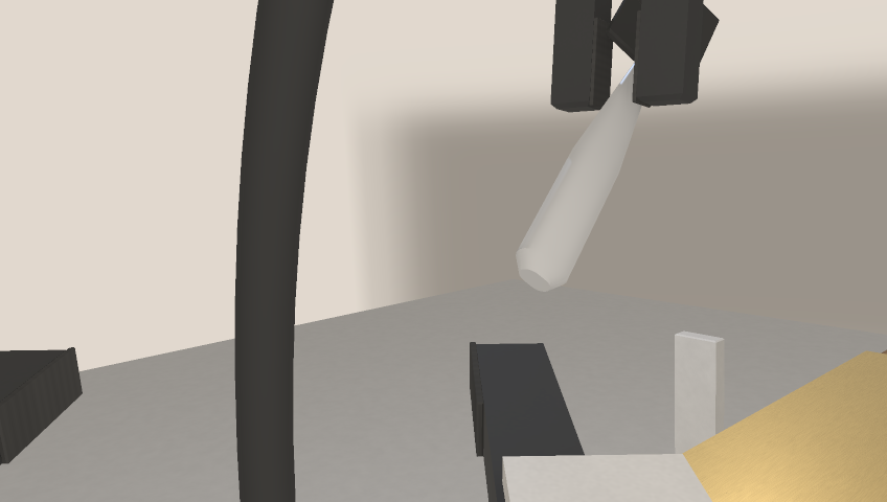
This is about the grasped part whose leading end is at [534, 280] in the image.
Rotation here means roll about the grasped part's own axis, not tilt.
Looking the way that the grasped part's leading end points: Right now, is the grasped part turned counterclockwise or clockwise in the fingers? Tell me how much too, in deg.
clockwise, 28°
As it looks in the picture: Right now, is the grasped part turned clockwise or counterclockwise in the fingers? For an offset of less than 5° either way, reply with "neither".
counterclockwise
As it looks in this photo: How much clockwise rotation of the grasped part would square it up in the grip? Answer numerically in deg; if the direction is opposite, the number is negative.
28
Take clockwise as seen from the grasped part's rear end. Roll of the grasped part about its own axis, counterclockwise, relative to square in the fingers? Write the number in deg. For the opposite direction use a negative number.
-28
